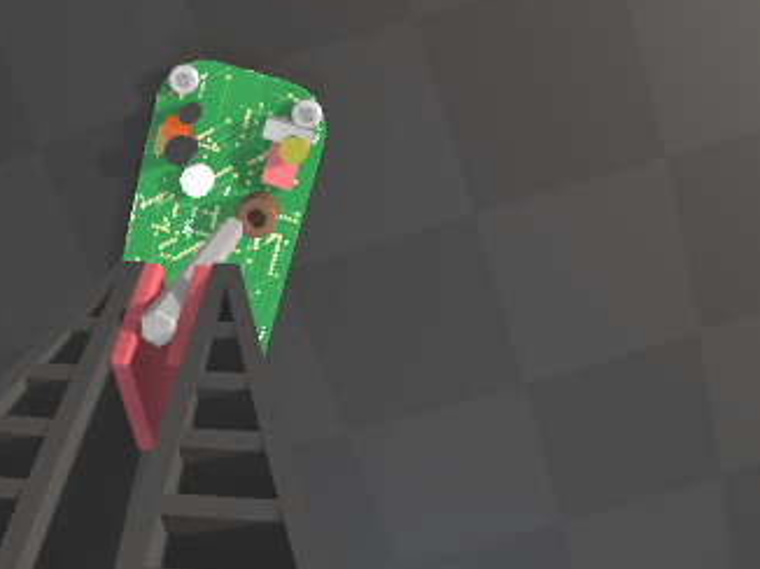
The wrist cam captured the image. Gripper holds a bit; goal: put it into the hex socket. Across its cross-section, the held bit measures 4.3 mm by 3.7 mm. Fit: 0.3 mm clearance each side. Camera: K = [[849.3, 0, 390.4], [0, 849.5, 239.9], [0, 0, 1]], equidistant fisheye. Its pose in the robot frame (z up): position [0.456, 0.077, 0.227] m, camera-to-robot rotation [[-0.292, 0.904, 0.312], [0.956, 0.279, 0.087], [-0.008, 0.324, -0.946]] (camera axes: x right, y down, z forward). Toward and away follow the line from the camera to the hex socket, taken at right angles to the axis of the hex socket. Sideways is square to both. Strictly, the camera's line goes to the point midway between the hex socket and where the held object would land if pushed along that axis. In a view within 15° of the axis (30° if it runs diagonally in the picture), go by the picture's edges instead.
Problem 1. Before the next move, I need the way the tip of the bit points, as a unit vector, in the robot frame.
[0.13, -0.01, -0.99]
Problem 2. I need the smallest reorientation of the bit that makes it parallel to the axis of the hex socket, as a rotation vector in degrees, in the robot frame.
[0, 7, 0]
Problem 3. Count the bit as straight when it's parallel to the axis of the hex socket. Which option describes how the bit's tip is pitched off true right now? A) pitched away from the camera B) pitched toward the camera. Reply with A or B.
A
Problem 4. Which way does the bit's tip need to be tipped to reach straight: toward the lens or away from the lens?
Toward the lens, by 7°.
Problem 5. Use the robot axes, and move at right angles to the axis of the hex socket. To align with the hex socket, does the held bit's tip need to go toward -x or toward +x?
+x
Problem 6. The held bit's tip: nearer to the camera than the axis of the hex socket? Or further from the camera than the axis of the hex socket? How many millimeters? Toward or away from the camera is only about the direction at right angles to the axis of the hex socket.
12 mm nearer
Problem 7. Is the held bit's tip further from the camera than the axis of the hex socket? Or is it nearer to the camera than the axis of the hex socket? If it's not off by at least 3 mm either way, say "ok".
Nearer
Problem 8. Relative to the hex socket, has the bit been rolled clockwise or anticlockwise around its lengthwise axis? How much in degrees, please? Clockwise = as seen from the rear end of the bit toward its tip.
Can't tell exactly from this view: somewhere between 9° anticlockwise and 39° anticlockwise. A closer look or another angle would help.
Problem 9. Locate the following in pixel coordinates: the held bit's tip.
(231, 228)
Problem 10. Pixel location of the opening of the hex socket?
(255, 219)
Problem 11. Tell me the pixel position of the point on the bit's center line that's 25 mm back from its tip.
(206, 262)
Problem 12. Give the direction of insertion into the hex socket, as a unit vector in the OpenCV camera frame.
[0.01, -0.32, 0.95]
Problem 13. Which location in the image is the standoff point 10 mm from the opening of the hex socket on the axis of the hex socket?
(247, 233)
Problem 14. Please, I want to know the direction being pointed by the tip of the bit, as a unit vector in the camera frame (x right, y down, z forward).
[-0.03, -0.21, 0.98]
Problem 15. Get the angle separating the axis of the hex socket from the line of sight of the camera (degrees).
20
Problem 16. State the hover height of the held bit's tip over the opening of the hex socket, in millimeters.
44
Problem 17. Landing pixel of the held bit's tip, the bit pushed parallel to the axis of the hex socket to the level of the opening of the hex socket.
(269, 166)
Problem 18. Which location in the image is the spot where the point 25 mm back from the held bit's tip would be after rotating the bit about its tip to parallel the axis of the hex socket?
(200, 282)
